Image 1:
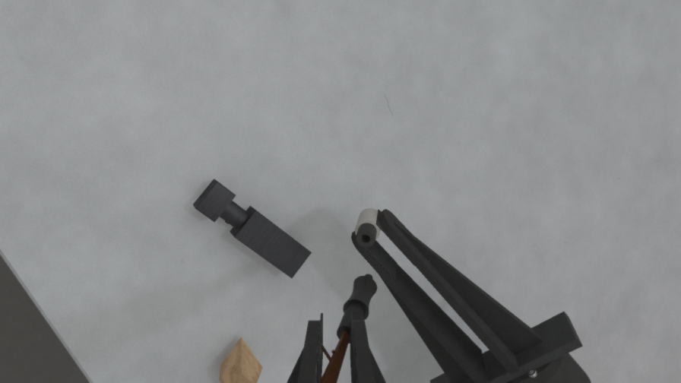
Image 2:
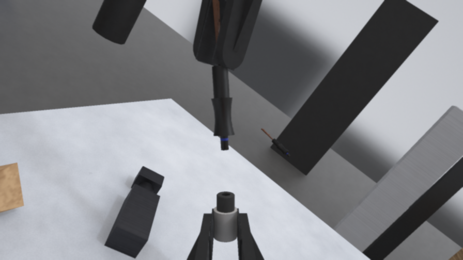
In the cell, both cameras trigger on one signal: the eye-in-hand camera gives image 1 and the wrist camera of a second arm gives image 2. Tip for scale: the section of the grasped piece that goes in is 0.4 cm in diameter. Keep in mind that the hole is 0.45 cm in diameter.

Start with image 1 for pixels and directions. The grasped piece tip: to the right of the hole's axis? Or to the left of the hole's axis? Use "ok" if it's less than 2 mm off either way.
Right
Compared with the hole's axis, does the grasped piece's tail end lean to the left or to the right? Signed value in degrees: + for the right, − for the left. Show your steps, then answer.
Tip at (368, 277)
50 mm back along its center line: (340, 351)
If it were straight, that would be at (353, 353)
The difference has a component of 13.1 px to the left
At about 2.88 px/mm, that's 13.1 / 2.88 = 4.5 mm
Its tail end leans asin(4.5 / 50) = 5° that way, so its tip points to the right
So: -5
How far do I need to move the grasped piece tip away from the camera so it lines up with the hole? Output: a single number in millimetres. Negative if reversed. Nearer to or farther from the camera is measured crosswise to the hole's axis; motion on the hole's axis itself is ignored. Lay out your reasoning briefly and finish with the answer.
Image 1: tip at (368, 277), hole at (365, 238)
Image 2: tip at (224, 149), hole at (225, 194)
Let g be the gap along the axis, d the offset away from image 1's camera, and s the offset to the right in image 1
s ≈ 5.3 mm
In image 1 it looks 16.3 mm out along the axis: 0.47 g + 0.88 d - 0.02 s = 16.3
In image 2 it looks 21.6 mm out along the axis: 0.94 g - 0.21 d - 0.26 s = 21.6
Solving: g = 25.6 mm, d = 5.0 mm
So: -5.0
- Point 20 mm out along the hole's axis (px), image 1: (360, 258)
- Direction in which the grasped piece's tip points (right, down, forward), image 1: [0.25, -0.37, 0.90]
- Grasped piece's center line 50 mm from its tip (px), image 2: (218, 46)
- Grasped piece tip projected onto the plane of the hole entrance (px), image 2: (224, 199)
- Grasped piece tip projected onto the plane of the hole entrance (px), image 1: (373, 250)
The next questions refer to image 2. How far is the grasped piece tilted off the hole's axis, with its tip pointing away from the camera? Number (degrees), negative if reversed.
-4
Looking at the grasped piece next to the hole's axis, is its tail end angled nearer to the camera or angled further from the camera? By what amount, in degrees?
Further, 4°
